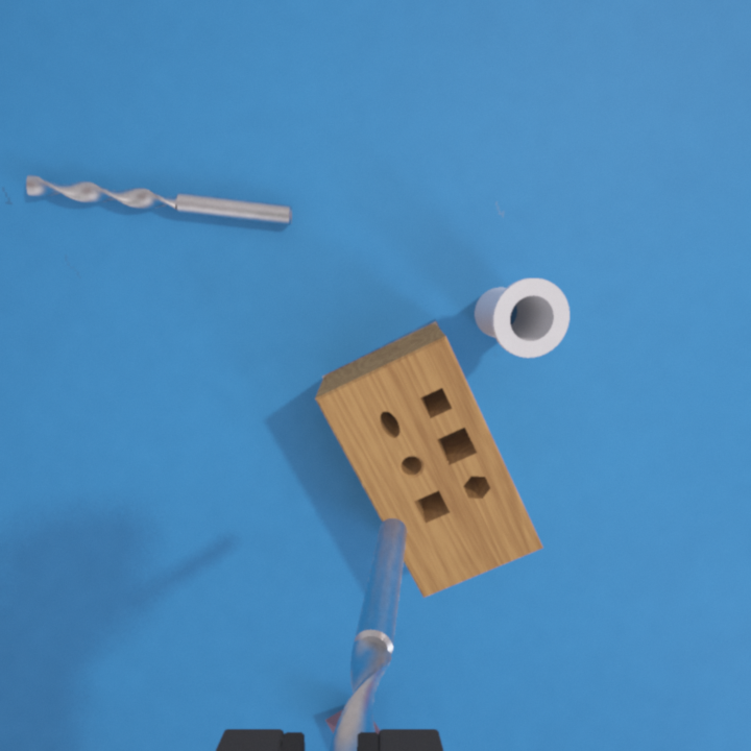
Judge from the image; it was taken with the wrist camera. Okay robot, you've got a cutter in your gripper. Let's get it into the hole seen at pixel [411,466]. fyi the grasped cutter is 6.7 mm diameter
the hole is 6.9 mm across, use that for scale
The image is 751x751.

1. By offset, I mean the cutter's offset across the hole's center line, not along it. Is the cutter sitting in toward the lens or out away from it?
in
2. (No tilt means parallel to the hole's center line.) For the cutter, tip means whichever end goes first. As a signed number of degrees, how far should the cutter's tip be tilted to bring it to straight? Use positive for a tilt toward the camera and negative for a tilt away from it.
+2°
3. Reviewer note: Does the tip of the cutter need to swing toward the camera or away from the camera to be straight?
The tip needs to swing 2° toward the camera.
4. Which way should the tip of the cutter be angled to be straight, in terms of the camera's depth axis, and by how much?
Toward the camera, 2°
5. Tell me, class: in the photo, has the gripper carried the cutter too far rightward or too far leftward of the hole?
It has carried it too far leftward.
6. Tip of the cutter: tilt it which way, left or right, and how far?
7° to the left
